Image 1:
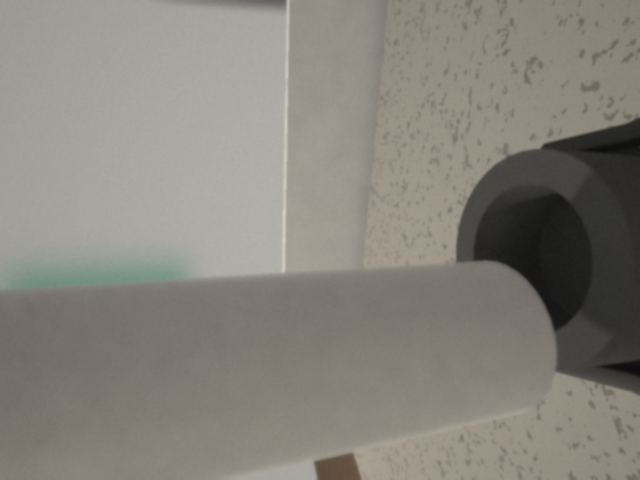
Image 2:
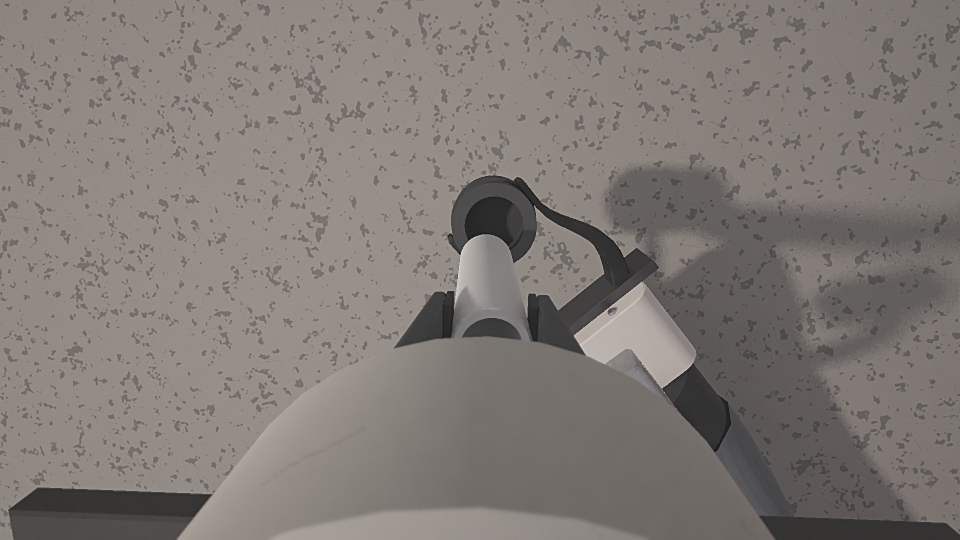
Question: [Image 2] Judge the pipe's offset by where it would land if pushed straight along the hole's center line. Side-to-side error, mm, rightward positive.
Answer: -4 mm
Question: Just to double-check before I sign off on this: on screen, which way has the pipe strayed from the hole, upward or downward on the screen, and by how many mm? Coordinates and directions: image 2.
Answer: Downward, 14 mm
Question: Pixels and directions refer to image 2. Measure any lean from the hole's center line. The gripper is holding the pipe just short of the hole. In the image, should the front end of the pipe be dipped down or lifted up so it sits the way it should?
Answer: down
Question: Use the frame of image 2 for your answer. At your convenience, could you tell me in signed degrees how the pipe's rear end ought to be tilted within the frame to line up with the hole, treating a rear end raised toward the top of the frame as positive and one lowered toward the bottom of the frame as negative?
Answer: +3°
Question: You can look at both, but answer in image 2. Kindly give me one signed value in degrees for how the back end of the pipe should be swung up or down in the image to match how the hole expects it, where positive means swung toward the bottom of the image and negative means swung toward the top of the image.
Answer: -3°
